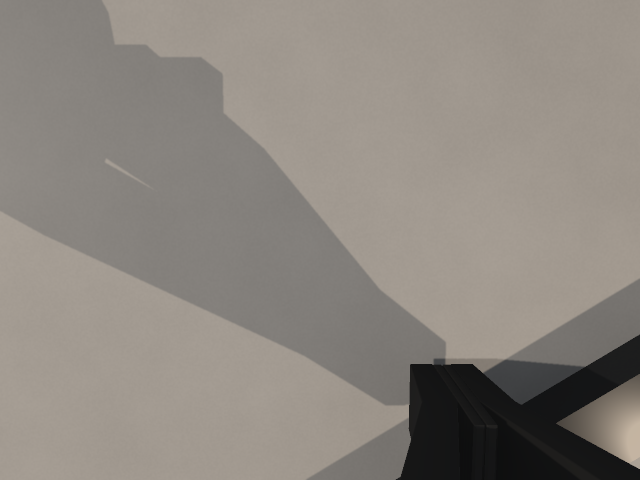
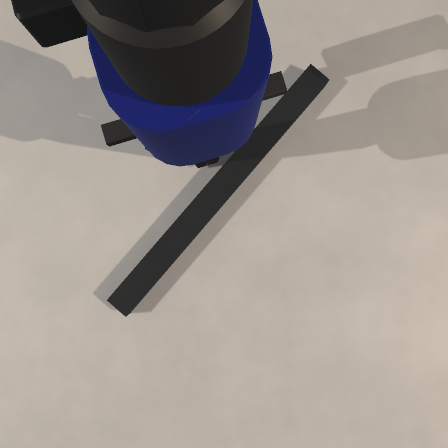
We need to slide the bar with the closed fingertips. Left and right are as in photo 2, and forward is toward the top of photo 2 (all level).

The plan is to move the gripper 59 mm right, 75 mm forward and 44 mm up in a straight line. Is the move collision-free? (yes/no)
yes
